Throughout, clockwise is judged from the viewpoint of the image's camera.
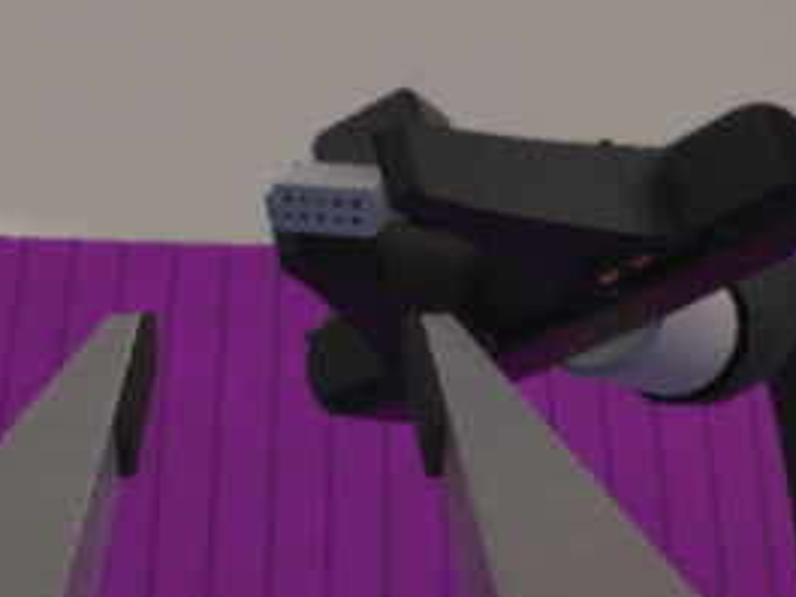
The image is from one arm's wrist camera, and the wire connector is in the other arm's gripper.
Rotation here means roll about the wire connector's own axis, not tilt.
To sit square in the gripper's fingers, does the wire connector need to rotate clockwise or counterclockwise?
counterclockwise
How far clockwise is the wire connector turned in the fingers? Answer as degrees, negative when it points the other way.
31.5
